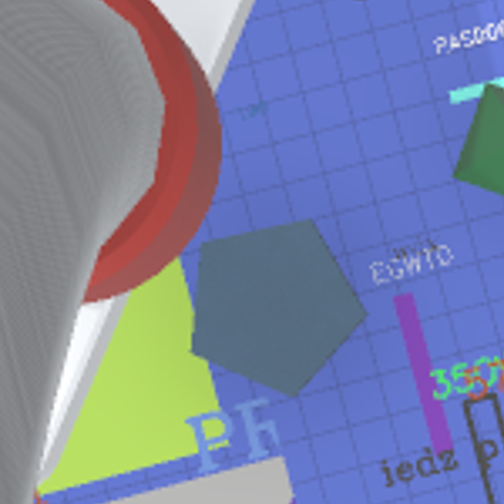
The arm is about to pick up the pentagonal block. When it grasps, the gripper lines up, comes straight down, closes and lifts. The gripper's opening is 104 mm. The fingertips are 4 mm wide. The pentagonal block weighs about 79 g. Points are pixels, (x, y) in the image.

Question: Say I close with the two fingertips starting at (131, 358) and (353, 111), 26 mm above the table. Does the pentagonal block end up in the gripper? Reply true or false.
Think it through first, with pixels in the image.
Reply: Way in: clear.
The fingers overlap it by 18 mm from their tips.
They meet a corner or a slope.
That's too steep for friction to hold.
Answer: false
